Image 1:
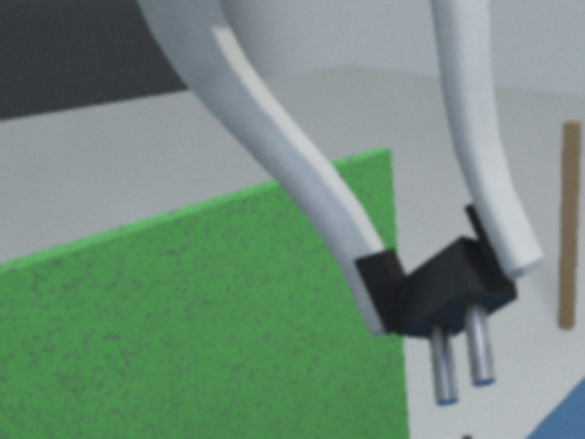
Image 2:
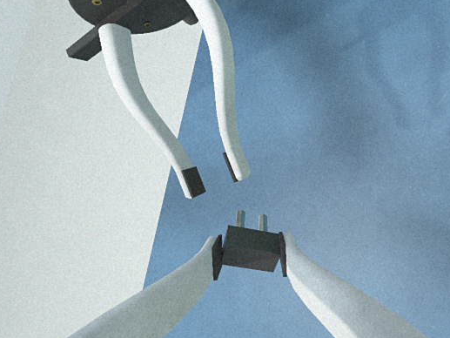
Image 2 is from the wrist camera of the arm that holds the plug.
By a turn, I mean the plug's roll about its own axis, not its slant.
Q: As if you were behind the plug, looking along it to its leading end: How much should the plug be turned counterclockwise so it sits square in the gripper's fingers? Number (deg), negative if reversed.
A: 16
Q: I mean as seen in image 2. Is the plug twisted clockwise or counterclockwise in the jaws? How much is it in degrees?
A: 16 deg clockwise
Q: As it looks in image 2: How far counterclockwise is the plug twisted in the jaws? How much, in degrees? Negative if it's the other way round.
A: -16
